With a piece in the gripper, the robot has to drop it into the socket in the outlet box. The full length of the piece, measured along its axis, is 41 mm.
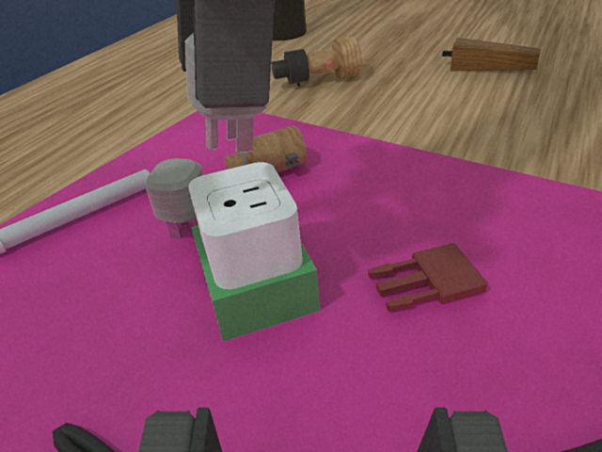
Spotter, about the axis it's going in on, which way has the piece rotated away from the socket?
Counterclockwise
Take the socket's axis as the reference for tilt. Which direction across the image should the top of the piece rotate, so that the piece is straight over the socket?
Left
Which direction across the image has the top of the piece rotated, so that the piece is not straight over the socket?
Right
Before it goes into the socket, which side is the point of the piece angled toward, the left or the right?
It's angled toward the left.
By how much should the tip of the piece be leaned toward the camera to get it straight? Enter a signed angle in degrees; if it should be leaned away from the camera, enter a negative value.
-3°
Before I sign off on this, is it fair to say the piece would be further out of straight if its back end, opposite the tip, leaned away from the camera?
Yes
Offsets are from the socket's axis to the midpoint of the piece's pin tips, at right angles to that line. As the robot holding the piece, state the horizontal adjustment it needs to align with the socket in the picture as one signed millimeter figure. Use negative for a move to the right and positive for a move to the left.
-3 mm
